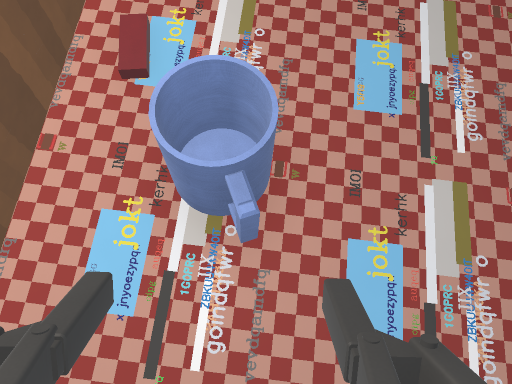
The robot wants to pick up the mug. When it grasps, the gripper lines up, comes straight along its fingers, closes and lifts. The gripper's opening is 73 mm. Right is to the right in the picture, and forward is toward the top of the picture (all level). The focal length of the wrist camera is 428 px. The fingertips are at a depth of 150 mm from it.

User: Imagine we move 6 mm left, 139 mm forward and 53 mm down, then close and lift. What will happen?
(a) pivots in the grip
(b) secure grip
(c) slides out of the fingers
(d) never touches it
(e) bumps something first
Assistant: d

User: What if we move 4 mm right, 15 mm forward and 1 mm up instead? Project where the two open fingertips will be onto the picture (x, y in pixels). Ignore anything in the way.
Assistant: (127, 245) and (331, 251)

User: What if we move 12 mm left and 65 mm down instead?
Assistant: (126, 307) and (275, 311)

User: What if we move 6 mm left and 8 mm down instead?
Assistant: (103, 291) and (302, 297)

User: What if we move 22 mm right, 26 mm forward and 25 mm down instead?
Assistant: (188, 234) and (359, 239)

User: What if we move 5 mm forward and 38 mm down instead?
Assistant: (140, 288) and (307, 293)

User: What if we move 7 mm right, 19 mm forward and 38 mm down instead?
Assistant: (159, 258) and (321, 262)

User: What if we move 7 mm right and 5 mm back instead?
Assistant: (131, 303) and (342, 309)

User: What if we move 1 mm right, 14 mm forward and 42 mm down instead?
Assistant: (147, 270) and (308, 275)
